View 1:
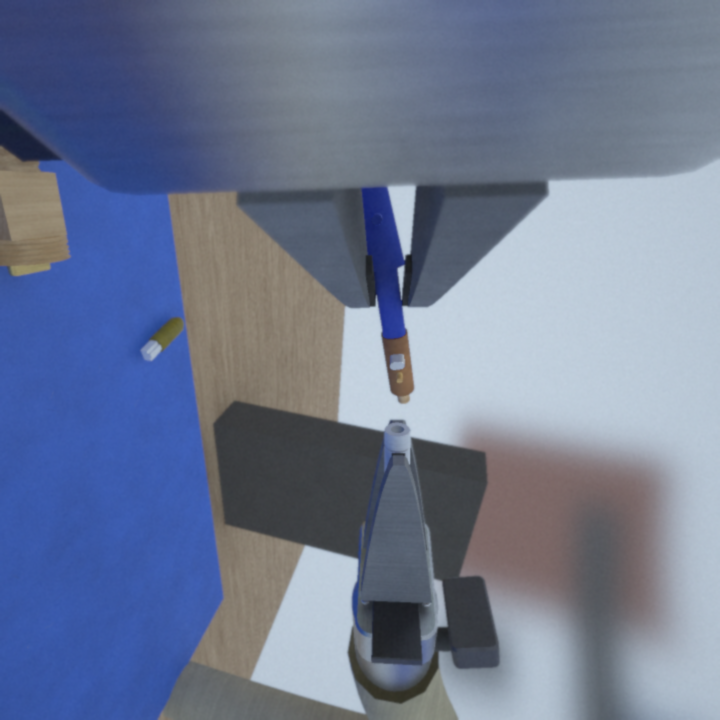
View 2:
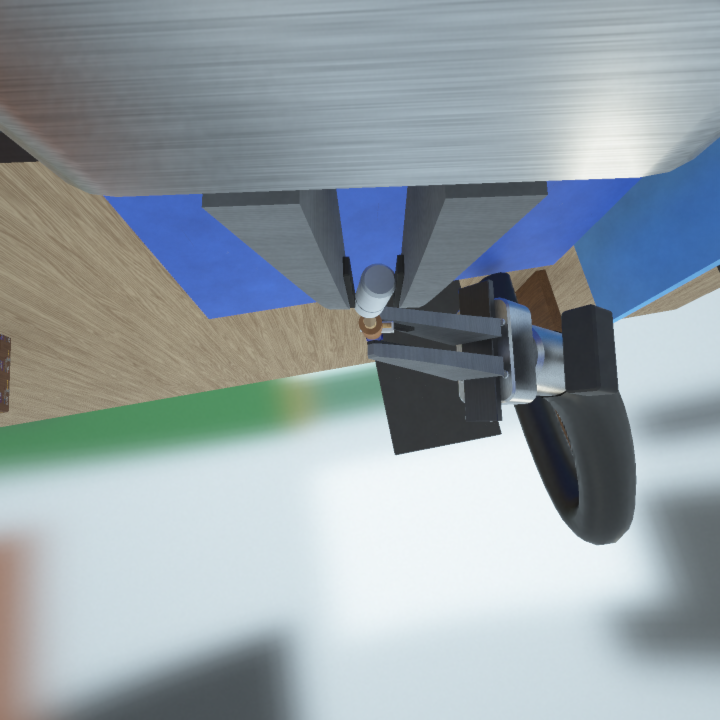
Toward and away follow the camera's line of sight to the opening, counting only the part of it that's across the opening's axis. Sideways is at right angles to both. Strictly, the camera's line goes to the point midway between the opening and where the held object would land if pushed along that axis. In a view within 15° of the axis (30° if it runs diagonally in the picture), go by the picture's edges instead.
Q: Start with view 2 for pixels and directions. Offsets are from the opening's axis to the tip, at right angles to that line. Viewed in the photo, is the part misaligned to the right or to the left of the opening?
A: Right
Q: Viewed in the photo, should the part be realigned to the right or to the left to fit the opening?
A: Left
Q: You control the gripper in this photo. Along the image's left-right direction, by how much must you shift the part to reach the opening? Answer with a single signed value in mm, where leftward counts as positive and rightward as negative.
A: +3.4 mm
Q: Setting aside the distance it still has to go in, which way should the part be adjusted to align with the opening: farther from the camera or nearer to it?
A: Farther
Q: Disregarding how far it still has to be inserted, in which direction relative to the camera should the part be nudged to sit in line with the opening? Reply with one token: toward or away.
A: away
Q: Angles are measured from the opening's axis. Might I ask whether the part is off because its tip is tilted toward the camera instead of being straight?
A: Yes
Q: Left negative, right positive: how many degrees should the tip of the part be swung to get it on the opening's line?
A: 6°
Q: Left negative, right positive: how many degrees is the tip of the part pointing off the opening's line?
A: -6°
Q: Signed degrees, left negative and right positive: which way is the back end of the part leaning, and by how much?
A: +6°
